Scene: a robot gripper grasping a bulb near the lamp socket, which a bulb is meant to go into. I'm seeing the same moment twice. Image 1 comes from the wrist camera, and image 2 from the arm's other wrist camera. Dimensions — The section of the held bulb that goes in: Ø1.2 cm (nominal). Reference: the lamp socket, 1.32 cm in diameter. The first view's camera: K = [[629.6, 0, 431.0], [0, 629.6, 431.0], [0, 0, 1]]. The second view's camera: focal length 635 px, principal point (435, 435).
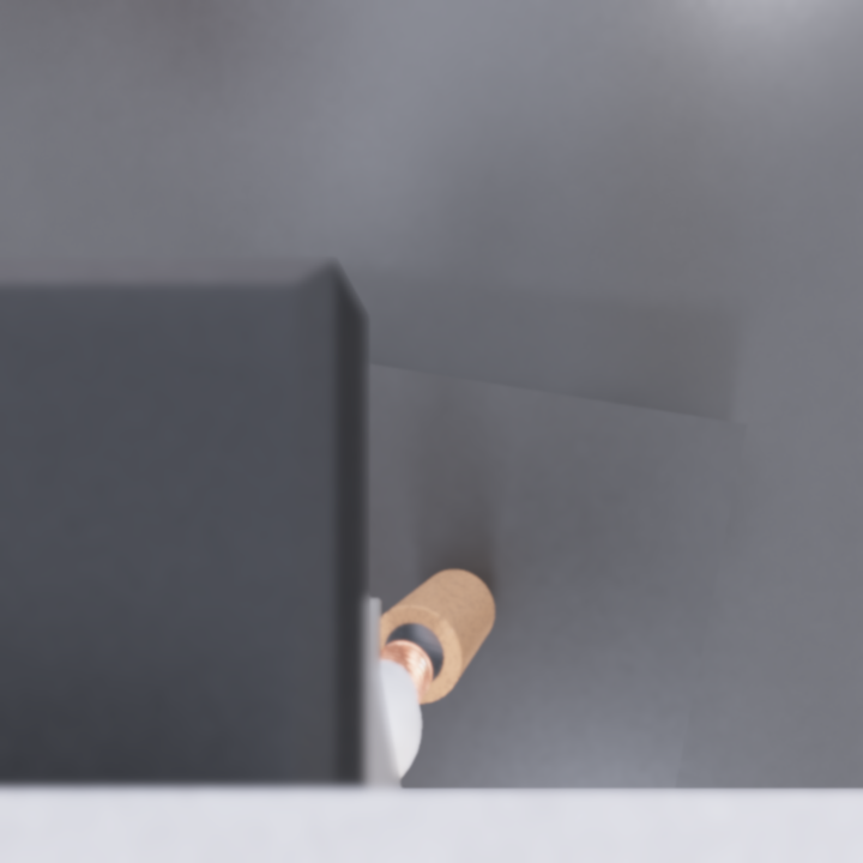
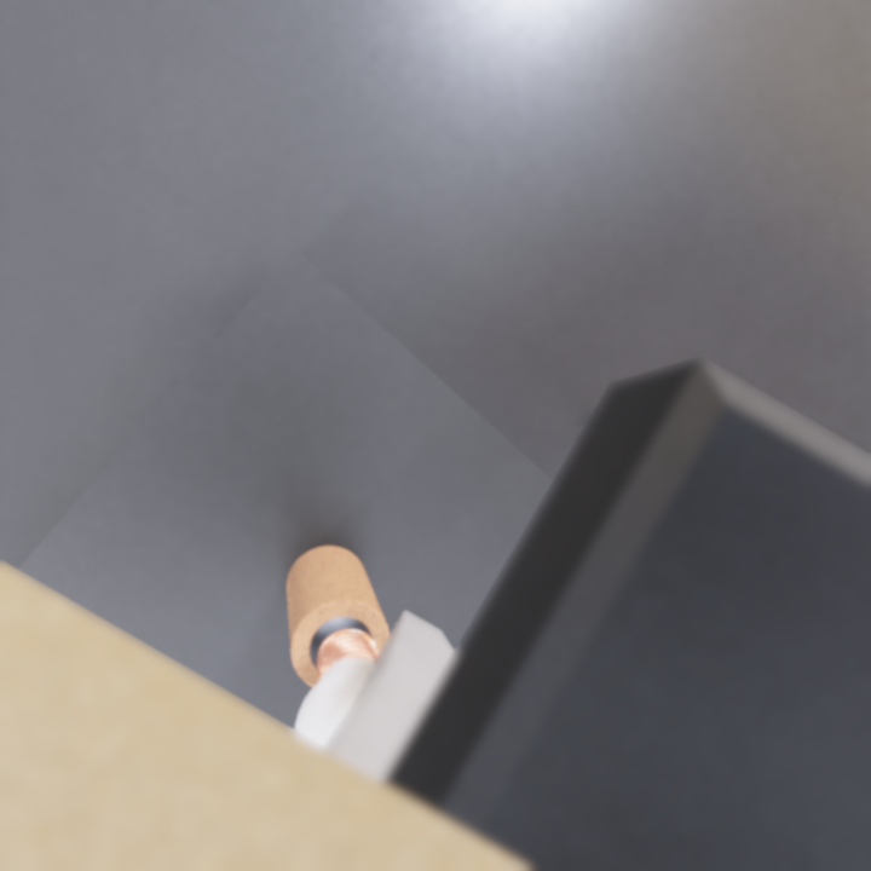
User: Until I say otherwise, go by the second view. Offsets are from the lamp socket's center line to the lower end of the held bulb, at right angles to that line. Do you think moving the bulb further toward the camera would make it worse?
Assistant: Yes

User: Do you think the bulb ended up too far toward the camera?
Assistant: Yes
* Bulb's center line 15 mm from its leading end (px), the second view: (354, 698)
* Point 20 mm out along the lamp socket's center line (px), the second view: (354, 700)
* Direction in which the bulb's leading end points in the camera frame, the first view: [0.25, 0.01, 0.97]
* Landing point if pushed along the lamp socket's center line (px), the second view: (344, 642)

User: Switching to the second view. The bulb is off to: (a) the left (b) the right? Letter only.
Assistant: b

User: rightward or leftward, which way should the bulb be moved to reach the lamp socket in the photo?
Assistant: leftward
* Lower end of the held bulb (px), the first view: (404, 670)

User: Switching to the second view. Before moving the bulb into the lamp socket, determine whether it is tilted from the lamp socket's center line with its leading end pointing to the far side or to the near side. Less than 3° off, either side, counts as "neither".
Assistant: neither
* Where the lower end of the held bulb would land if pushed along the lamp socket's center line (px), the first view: (413, 659)
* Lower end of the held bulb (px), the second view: (347, 656)
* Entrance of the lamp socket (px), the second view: (341, 647)
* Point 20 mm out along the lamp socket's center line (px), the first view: (377, 693)
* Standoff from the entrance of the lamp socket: 6.0 mm
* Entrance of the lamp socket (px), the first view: (413, 654)
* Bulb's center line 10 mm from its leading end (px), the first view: (388, 689)
